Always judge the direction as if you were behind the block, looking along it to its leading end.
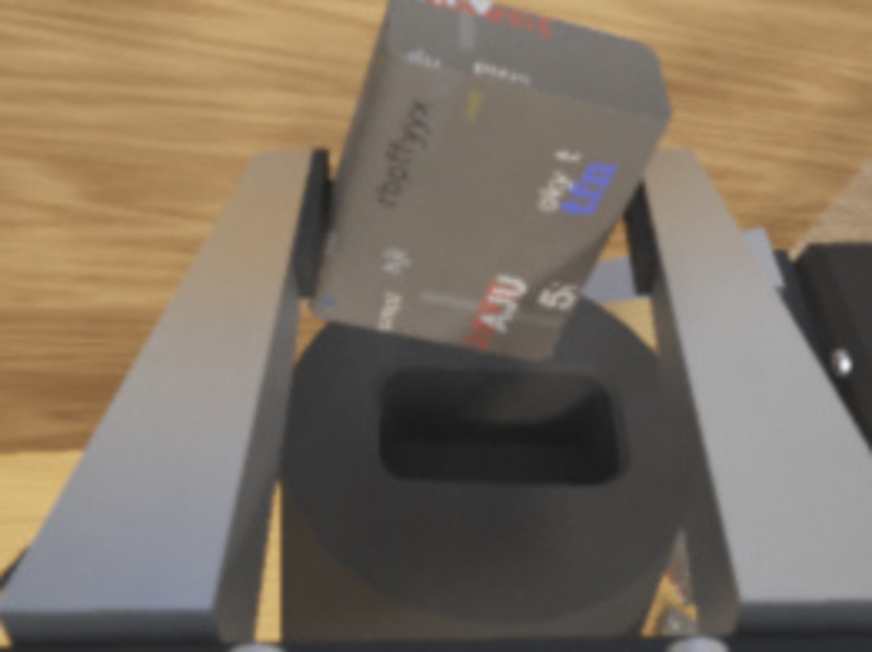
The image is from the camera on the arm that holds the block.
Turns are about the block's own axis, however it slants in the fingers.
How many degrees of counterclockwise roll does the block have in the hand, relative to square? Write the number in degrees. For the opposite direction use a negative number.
0
